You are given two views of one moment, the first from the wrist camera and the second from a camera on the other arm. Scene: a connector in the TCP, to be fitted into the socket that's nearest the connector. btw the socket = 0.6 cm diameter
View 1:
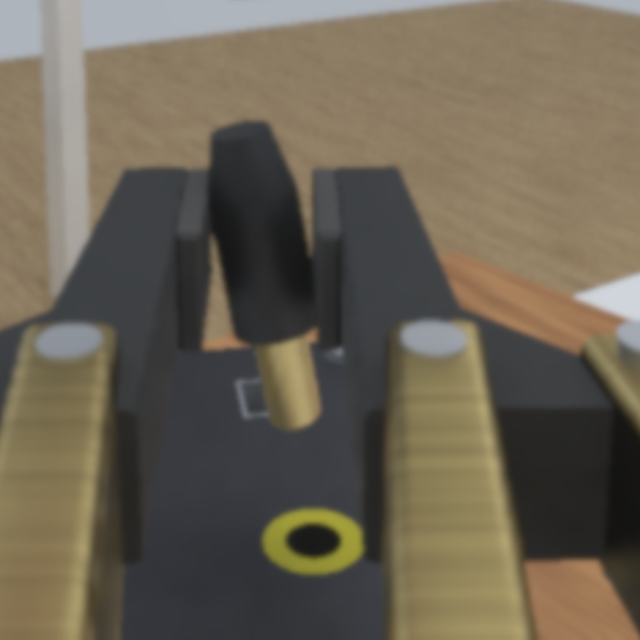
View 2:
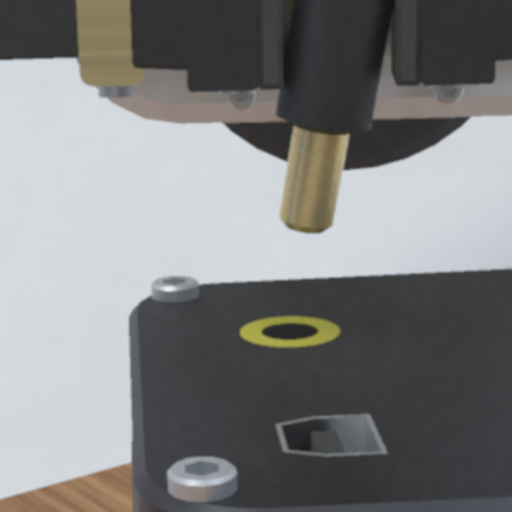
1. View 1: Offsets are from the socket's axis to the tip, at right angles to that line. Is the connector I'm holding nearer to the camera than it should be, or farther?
It's farther than it should be.
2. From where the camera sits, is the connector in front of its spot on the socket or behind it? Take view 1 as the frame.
behind
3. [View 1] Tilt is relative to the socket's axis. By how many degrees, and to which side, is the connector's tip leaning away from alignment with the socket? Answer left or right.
10 degrees, right
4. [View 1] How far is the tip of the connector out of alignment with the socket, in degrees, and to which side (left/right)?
10 degrees, right
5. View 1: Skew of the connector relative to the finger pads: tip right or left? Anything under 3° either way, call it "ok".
right
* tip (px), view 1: x=296, y=420
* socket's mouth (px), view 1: x=313, y=540
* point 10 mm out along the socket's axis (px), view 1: x=313, y=451
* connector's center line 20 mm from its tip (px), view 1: x=261, y=241
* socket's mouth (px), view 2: x=289, y=331
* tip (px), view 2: x=304, y=228
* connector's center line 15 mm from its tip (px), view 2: x=330, y=80
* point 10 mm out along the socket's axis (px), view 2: x=288, y=239
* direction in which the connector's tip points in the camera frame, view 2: [-0.12, 0.93, 0.33]
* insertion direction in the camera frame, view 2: [0.05, 0.95, 0.31]
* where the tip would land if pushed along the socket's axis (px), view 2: x=305, y=339
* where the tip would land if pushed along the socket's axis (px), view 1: x=296, y=523
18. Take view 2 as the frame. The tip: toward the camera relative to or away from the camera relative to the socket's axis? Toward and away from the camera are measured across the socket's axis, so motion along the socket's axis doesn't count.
toward
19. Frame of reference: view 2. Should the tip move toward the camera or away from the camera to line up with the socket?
away
